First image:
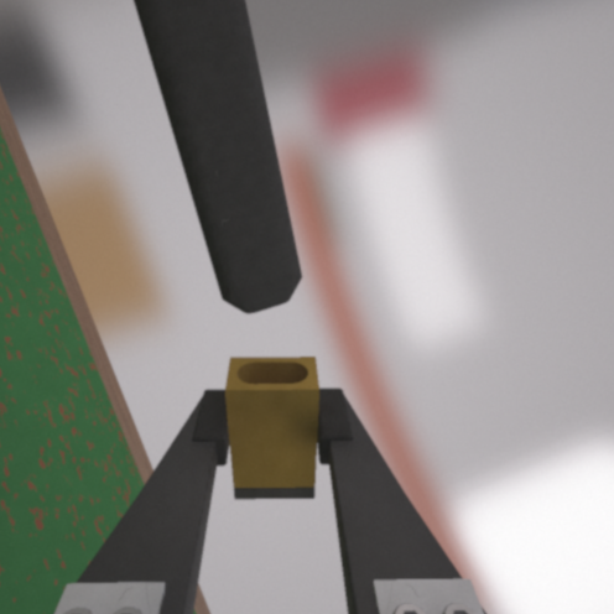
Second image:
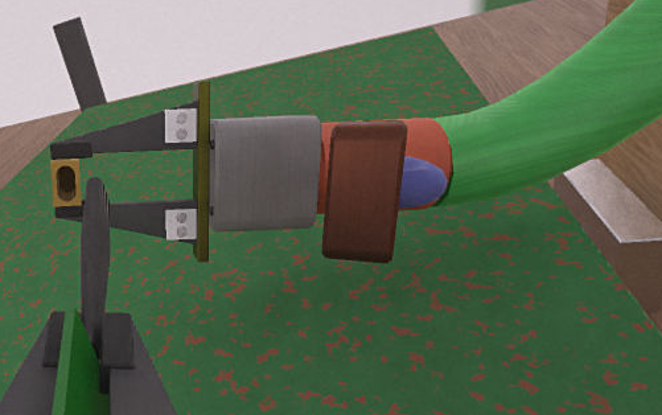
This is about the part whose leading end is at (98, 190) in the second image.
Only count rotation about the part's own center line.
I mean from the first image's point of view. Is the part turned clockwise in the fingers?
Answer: no

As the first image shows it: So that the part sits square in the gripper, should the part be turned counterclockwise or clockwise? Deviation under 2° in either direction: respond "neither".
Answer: clockwise

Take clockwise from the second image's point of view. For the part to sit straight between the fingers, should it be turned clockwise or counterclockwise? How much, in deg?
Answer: clockwise, 19.9°

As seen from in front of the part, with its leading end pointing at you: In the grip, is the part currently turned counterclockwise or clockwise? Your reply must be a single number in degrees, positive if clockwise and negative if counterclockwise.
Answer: 19.9
